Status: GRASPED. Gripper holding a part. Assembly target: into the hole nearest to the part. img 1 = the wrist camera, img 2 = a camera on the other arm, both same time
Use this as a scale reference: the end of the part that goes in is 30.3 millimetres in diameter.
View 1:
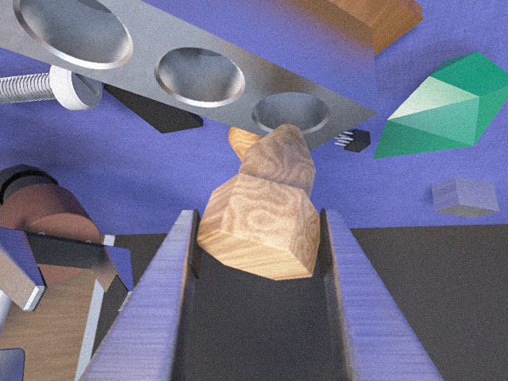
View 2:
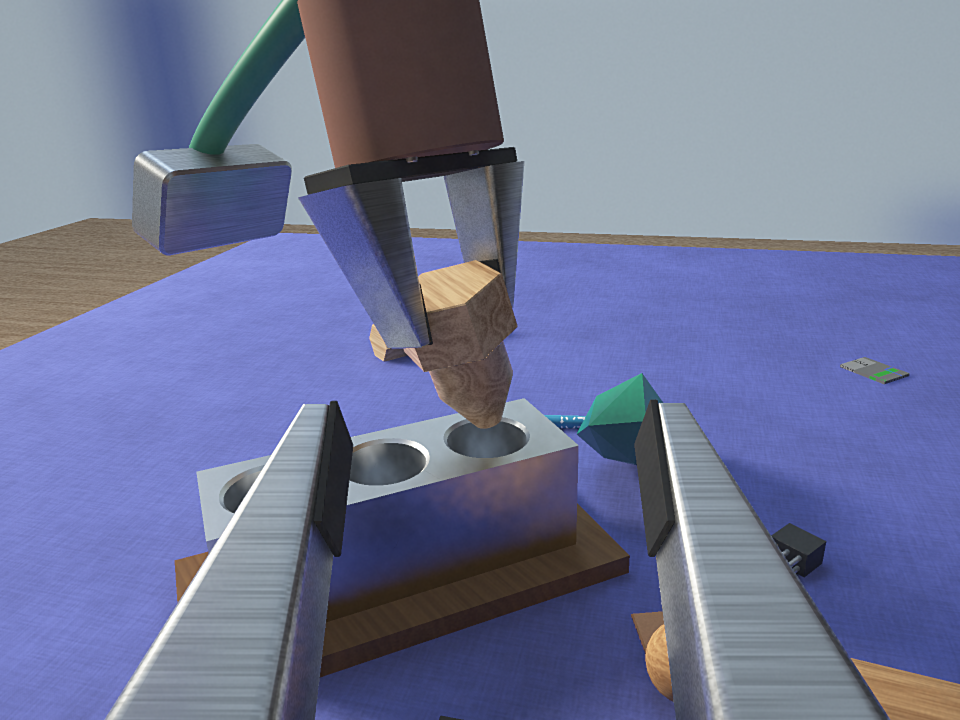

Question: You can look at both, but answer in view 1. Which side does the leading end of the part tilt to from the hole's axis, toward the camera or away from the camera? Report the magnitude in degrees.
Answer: 10 degrees away
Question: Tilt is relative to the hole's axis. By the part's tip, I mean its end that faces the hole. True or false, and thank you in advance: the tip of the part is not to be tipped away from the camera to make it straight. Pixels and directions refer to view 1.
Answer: True
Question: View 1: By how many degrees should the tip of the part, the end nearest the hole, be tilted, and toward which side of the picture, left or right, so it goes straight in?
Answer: 12° to the left
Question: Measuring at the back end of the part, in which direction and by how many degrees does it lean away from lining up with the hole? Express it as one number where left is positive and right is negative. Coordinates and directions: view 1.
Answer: +12°
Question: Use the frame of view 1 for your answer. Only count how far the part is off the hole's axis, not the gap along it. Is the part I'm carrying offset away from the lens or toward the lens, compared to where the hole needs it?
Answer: It's offset away from the lens.
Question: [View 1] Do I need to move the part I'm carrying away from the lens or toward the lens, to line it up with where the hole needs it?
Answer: I need to move it toward the lens.
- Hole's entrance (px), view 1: (290, 116)
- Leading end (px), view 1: (289, 132)
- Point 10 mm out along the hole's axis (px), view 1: (289, 136)
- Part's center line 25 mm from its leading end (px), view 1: (275, 179)
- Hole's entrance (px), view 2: (486, 435)
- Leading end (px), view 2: (488, 420)
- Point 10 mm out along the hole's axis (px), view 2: (485, 413)
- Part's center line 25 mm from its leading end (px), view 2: (470, 367)
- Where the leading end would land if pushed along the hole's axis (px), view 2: (489, 436)
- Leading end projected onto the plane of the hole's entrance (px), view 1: (289, 117)
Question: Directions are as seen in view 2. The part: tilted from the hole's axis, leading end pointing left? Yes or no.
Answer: No
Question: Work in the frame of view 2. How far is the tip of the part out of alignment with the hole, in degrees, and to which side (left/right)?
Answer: 15 degrees, right
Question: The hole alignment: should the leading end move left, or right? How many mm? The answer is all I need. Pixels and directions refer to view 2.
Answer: 1.0 mm left
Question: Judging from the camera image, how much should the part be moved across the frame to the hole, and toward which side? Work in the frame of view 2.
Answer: 1.0 mm toward the left
